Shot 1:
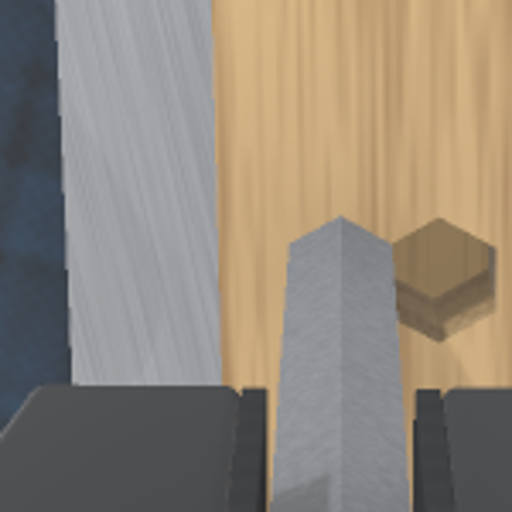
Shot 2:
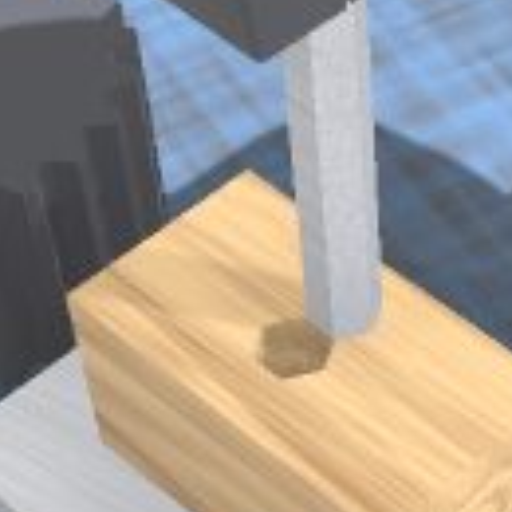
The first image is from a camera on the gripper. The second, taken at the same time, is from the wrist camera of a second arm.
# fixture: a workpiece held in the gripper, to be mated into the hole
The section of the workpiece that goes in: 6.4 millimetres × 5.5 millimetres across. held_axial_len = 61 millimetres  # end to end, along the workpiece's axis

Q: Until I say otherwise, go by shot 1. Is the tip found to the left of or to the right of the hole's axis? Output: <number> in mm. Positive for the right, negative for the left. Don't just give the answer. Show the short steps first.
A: Tip at [340, 270], hole at [439, 280]
Gap along the axis ≈ 0.2 mm
Pushed straight in, it lands at [340, 269]
Its miss has a component of 97.9 px to the left
Scale that way ≈ 18.56 px/mm
Offset = 97.9 / 18.56 = 5.3 mm
Answer: -5.3

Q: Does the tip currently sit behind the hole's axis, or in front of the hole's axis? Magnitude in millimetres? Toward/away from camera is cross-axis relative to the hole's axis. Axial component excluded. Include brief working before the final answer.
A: Shot 1: tip at [340, 270], hole at [439, 280]
Shot 2: tip at [345, 315], hole at [293, 347]
Let g be the gap along the axis, d the offset away from shot 1's camera, and s the offset to the right in shot 1
s ≈ -5.3 mm
In shot 1 it looks -1.2 mm out along the axis: 0.31 g + 0.95 d + 0.06 s = -1.2
In shot 2 it looks 2.2 mm out along the axis: 0.68 g + 0.54 d - 0.5 s = 2.2
Solving: g = 0.1 mm, d = -1.0 mm
Answer: 1.0 mm in front
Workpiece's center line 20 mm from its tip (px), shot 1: [340, 405]
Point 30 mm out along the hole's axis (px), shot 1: [468, 505]
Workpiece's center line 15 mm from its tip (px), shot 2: [335, 178]
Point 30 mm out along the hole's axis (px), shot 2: [260, 48]
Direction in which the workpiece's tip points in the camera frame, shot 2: [0.00, 0.55, 0.84]
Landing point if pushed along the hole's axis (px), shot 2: [345, 317]

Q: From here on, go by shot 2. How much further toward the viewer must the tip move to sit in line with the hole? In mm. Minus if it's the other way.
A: 2.9

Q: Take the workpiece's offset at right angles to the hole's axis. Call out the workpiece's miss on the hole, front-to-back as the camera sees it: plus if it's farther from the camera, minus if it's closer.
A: +2.9 mm
